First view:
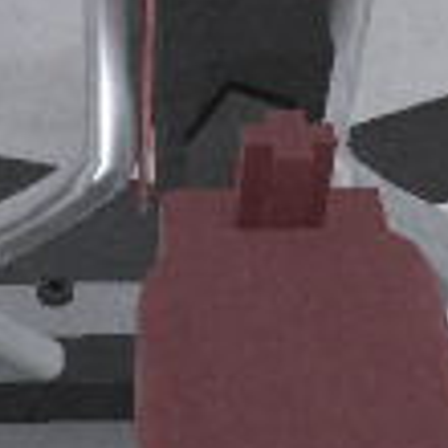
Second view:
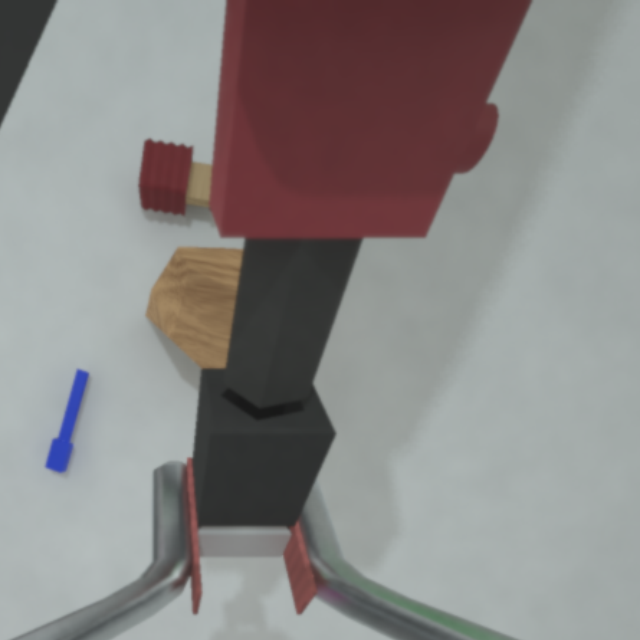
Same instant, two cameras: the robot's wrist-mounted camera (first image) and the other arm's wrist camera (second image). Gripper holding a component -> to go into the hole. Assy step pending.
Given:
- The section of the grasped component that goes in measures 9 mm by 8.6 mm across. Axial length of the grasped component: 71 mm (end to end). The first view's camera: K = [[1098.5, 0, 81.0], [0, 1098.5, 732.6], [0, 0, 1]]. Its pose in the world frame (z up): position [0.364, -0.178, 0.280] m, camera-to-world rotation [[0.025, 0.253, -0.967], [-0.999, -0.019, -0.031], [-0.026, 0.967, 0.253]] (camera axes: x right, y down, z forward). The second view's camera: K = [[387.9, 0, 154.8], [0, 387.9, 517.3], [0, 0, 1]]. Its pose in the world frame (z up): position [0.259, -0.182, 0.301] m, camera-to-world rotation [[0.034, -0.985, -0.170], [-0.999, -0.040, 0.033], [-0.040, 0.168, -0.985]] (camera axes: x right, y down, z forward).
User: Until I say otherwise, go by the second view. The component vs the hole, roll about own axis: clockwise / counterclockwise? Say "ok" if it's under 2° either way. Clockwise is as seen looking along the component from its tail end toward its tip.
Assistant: ok

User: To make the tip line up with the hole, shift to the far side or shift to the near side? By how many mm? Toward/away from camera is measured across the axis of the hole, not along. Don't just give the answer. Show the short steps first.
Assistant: The second view: tip at (266, 385), hole at (263, 395)
The first view: tip at (243, 146), hole at (241, 138)
Let g be the gap along the axis, d the offset away from the second view's camera, and s the offset to the right in the second view
s ≈ 0.0 mm
In the second view it looks 1.1 mm out along the axis: 0.85 g + 0.53 d = 1.1
In the first view it looks 0.6 mm out along the axis: 0.47 g - 0.74 d + 0.48 s = 0.6
Solving: g = 1.3 mm, d = 0.0 mm
Answer: 0.0 mm

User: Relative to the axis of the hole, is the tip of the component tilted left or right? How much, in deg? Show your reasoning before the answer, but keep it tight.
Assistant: Tip at (266, 385)
20 mm back along its center line: (329, 127)
If it were straight, that would be at (329, 127)
The difference has a component of 0.0 px right
At about 14.86 px/mm, that's 0.0 / 14.86 = 0.0 mm
Its tail end leans asin(0.0 / 20) = 0° that way
Answer: 0°
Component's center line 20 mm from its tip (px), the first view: (267, 296)
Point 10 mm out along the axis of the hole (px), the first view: (253, 206)
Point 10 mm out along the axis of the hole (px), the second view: (286, 300)
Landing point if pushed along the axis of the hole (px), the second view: (263, 395)
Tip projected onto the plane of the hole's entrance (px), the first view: (241, 138)
